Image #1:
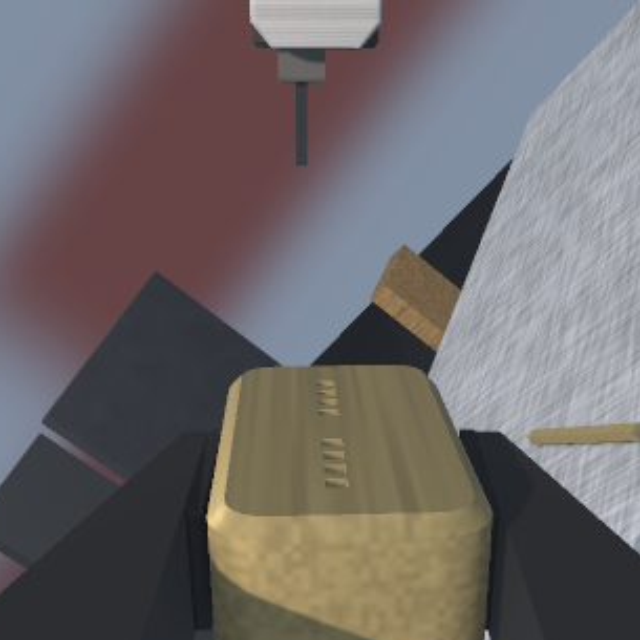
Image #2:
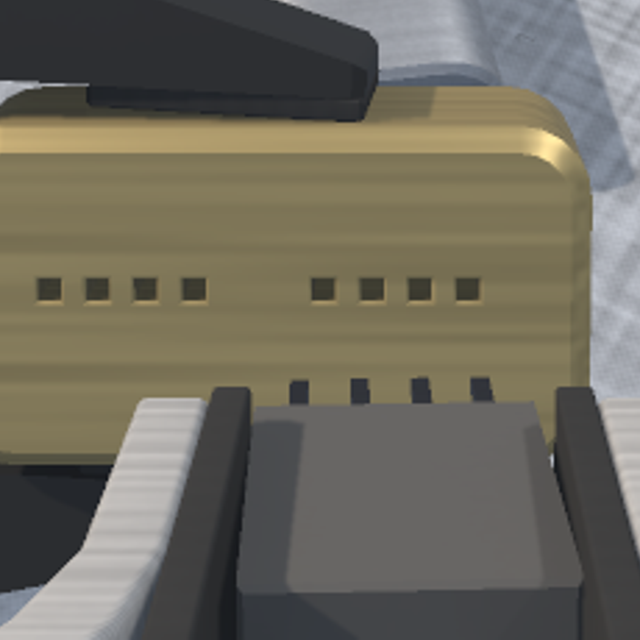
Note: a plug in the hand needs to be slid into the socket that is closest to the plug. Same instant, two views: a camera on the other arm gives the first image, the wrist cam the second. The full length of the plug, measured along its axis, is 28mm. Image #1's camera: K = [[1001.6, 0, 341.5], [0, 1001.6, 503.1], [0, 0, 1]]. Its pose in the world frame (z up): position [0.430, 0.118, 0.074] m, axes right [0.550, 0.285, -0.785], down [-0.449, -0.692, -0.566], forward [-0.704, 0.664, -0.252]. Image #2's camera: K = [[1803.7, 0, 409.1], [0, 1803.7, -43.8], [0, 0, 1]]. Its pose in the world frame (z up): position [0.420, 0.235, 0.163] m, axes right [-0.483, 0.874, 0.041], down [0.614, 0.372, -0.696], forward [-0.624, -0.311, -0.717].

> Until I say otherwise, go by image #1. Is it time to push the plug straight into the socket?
Not yet. Swing the plug's rear end 3 degrees toward the camera, pivoting on its tip. Shift the plug 2.5 mm right. Then push it straight in.
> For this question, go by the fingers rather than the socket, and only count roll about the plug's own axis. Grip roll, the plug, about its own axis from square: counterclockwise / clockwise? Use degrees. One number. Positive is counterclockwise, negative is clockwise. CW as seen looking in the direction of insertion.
0
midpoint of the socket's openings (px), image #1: [327, 397]
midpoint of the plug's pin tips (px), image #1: [300, 162]
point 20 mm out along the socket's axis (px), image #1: [325, 218]
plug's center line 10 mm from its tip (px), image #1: [300, 58]
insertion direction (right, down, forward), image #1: [0.00, 0.91, 0.41]
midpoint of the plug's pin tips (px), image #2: [389, 386]
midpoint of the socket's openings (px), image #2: [396, 290]
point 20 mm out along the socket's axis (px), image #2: [393, 391]
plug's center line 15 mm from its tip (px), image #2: [399, 501]
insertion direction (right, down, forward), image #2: [0.00, -0.13, 0.99]
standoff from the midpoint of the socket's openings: 25.7 mm
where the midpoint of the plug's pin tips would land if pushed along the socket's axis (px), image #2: [393, 256]
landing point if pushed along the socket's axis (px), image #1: [305, 398]
